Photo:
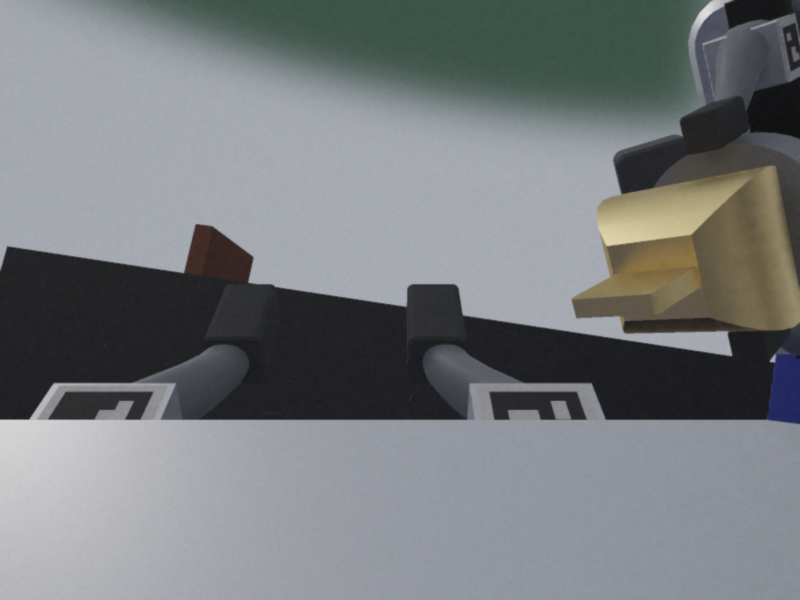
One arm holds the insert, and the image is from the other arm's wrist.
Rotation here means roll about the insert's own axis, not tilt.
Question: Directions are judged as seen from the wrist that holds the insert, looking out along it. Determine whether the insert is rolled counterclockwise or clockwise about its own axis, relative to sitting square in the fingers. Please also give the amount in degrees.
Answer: clockwise, 1°
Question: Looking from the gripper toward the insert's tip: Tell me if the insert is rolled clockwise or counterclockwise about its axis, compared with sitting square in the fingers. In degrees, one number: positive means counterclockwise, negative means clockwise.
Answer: -1
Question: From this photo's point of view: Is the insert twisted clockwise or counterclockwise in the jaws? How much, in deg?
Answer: counterclockwise, 1°
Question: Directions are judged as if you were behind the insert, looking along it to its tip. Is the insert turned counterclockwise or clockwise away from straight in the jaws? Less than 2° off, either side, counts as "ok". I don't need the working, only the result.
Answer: ok
